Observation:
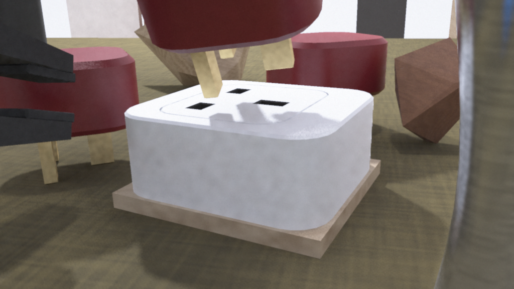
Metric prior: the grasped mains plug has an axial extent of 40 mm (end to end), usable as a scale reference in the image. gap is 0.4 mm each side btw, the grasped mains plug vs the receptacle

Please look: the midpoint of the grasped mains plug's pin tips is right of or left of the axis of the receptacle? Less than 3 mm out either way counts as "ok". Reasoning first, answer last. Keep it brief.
Bottom at [254, 68], receptacle at [248, 100]
Gap along the axis ≈ 9.6 mm
Pushed straight in, it lands at [254, 101]
Its miss has a component of 6.5 px right
Scale that way ≈ 3.42 px/mm
Offset = 6.5 / 3.42 = 1.9 mm
Final answer: ok
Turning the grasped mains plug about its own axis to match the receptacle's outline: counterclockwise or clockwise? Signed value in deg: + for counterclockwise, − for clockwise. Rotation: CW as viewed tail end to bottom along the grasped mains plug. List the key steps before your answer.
Across its bottom, its midline runs from [215, 72] to [294, 64]
Matched to the receptacle, that would run from [219, 66] to [291, 71]
So it's rolled about 17° counterclockwise
Final answer: -17
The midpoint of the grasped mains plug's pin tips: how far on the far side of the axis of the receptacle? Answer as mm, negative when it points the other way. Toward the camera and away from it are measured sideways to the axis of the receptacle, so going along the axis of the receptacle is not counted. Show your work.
Bottom at [254, 68], receptacle at [248, 100]
Gap along the axis ≈ 9.6 mm
Pushed straight in, it lands at [254, 101]
Its miss has a component of 1.4 px closer to the camera
Scale that way ≈ 0.78 px/mm
Offset = 1.4 / 0.78 = 1.8 mm
Final answer: -1.8
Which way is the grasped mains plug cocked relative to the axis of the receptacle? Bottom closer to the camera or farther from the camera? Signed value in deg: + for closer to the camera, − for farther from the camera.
-19
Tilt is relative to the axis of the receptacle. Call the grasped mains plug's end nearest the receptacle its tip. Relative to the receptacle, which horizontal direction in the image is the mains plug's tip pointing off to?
Right
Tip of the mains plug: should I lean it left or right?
Left.
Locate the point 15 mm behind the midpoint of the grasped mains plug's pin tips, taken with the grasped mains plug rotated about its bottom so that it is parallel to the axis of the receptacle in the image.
[252, 14]
